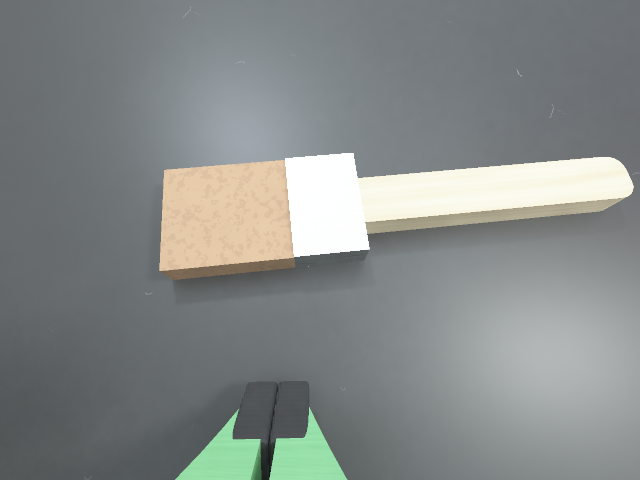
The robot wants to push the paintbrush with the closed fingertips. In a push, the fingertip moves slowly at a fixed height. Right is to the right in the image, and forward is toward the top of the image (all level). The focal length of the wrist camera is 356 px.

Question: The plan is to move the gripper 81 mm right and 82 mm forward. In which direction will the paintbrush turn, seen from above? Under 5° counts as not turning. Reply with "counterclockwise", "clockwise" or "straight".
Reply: counterclockwise

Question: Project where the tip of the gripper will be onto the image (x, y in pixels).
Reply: [492, 174]
